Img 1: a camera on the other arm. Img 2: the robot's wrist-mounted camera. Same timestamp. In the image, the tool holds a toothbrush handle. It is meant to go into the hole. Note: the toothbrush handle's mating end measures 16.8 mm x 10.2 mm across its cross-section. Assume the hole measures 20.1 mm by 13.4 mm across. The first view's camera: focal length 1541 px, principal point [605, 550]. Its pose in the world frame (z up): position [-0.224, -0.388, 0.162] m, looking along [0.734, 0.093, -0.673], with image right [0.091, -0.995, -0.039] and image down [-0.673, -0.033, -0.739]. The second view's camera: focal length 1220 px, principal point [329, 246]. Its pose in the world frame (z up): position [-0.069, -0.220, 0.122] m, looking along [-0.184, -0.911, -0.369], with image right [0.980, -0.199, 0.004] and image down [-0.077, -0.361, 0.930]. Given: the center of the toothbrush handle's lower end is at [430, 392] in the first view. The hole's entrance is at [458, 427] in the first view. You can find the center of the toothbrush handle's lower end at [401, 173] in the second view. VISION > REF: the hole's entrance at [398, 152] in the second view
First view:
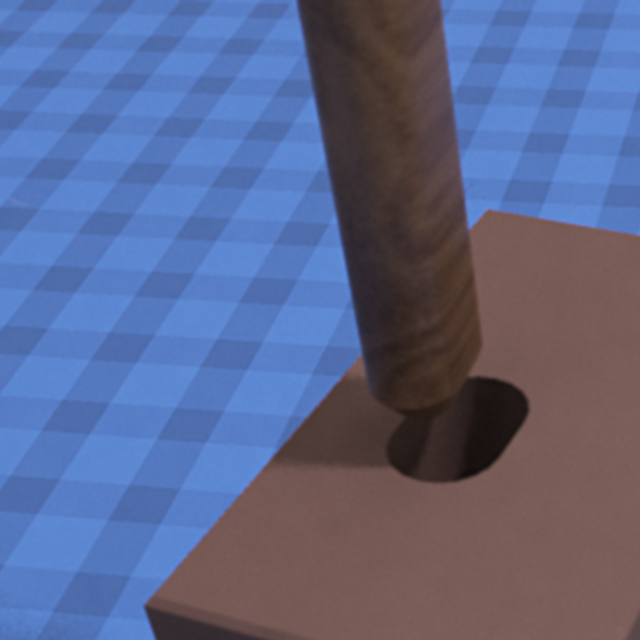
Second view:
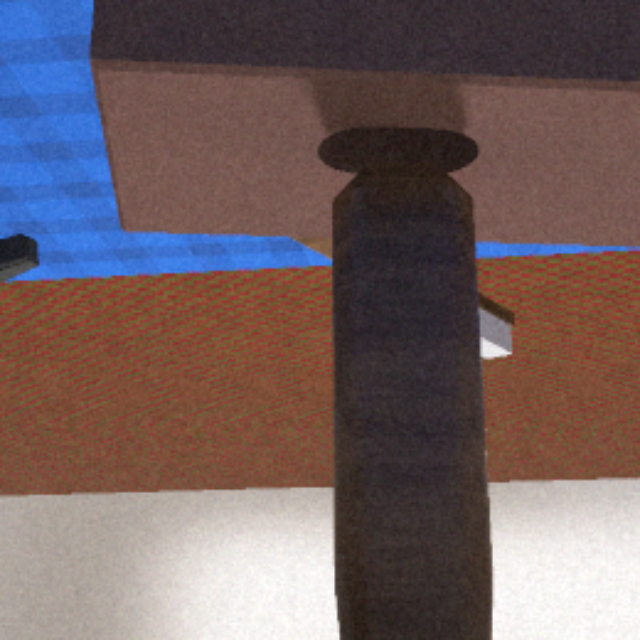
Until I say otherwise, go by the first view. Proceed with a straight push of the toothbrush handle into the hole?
No. Turn the toothbrush handle 4° clockwise, as seen from its rear end. Move the toothbrush handle 3 mm to the right and 1 mm toward the viewer. Then slide it straight in.
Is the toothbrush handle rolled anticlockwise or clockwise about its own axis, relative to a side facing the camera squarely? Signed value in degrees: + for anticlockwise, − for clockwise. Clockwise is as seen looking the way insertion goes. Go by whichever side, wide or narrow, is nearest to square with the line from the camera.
-27
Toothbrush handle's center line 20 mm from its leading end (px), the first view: [406, 236]
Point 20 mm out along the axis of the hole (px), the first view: [439, 276]
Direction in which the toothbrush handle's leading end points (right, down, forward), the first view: [0.05, 0.74, 0.67]
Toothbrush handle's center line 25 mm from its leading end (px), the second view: [407, 373]
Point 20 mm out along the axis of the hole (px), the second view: [402, 305]
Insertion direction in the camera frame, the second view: [0.00, -0.93, 0.37]
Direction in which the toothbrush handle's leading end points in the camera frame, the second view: [0.00, -0.93, 0.38]
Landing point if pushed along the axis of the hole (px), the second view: [401, 141]
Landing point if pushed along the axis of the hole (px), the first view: [434, 422]
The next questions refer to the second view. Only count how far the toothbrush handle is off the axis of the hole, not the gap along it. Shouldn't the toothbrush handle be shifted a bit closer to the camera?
No
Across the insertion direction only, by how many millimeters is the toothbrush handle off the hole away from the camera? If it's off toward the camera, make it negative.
-3 mm
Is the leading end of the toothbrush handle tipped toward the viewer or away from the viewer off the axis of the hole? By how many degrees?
1° away
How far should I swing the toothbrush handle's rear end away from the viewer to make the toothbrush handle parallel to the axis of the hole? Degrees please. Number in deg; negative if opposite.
1
